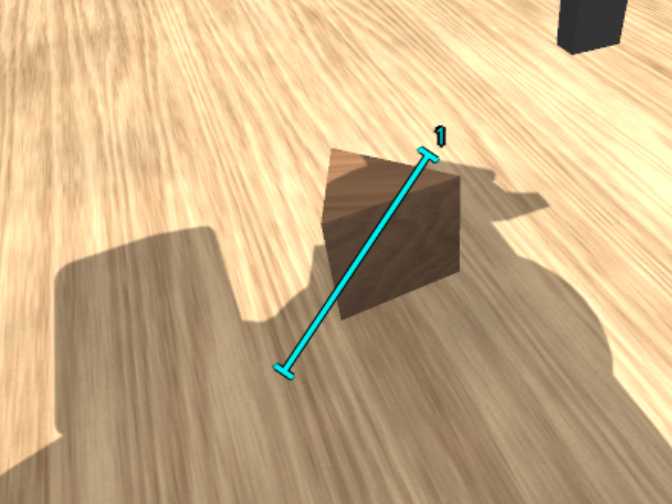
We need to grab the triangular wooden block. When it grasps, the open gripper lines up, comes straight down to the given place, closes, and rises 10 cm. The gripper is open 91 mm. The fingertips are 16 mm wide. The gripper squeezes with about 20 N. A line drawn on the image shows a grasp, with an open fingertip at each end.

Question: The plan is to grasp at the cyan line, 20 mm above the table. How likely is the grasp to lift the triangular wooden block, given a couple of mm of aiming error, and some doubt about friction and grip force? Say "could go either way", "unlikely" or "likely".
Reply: likely
